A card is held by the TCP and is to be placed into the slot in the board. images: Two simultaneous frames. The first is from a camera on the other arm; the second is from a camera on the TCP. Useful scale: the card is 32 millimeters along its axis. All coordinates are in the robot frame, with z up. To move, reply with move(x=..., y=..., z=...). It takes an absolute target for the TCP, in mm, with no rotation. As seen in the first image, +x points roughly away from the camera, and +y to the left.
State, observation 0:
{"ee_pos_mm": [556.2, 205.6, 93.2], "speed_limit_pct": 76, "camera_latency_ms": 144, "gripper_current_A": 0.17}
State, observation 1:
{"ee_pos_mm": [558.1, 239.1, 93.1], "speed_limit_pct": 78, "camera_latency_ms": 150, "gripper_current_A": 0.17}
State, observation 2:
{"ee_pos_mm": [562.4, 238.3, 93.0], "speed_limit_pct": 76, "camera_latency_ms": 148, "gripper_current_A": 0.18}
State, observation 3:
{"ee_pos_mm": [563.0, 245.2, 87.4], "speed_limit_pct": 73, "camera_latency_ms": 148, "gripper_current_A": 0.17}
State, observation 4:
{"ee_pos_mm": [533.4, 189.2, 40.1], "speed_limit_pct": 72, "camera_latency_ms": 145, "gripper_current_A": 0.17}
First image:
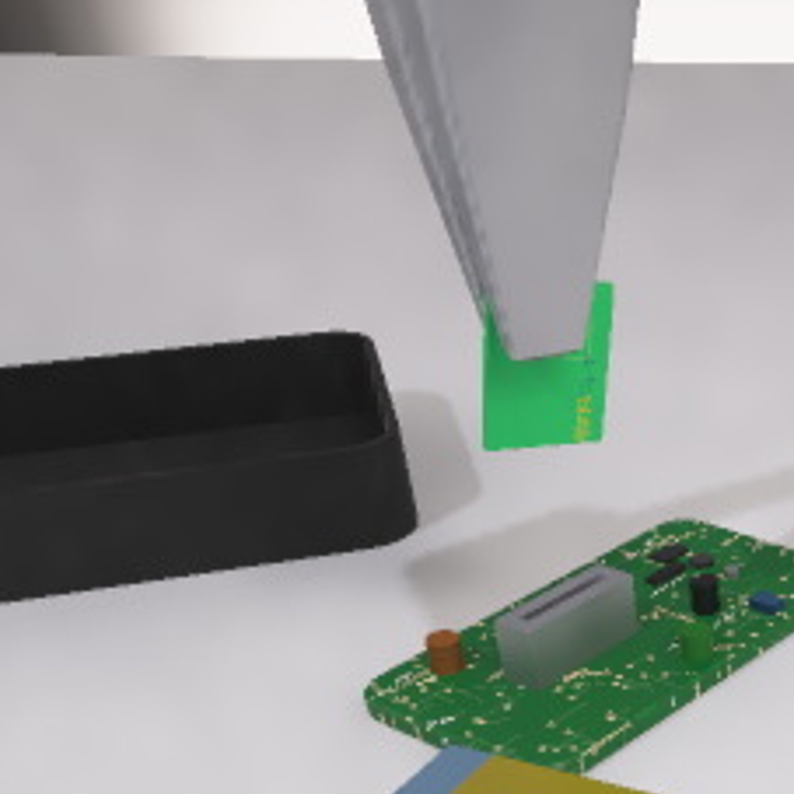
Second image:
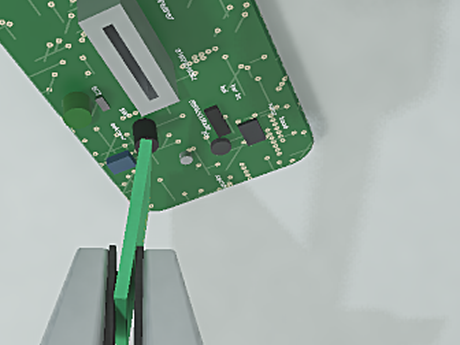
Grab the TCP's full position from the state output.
[533.4, 189.2, 40.1]
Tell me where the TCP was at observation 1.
[558.1, 239.1, 93.1]
